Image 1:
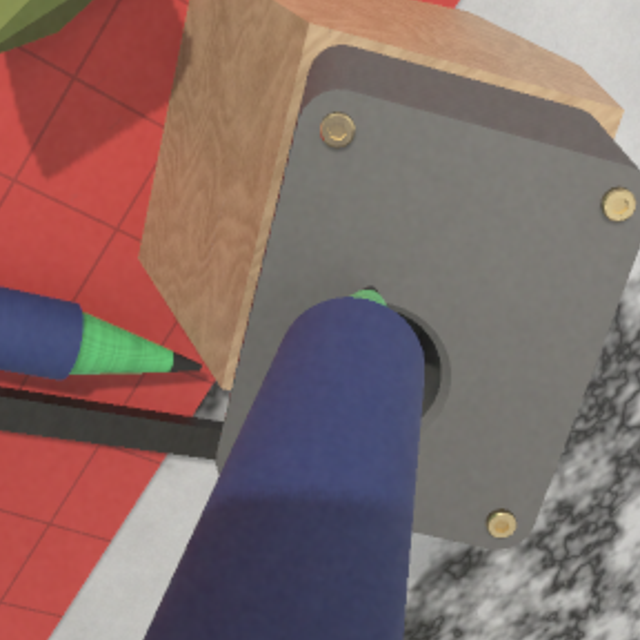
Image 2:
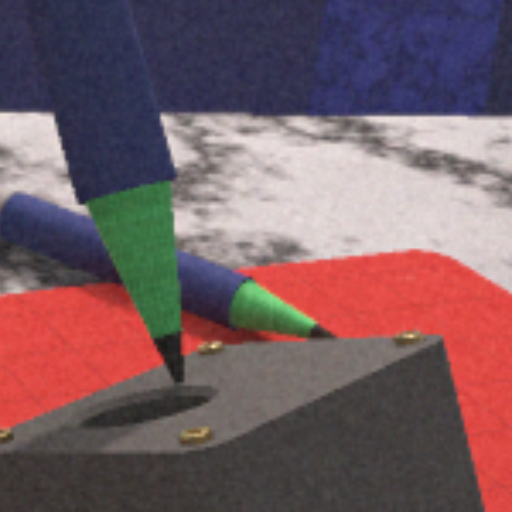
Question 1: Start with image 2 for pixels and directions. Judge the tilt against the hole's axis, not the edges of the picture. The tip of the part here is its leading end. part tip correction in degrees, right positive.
-2

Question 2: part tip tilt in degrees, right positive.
2

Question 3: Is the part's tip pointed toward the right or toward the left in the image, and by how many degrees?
Toward the right, 2°

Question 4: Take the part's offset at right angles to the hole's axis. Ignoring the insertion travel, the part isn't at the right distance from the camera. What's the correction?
Bring it closer to the camera.

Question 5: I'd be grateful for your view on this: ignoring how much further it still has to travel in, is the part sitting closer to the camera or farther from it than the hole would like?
farther

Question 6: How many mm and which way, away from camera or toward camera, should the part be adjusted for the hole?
12 mm toward the camera.

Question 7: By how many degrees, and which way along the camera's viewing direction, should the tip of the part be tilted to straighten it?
7° away from the camera

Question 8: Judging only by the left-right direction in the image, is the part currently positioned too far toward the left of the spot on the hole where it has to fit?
No
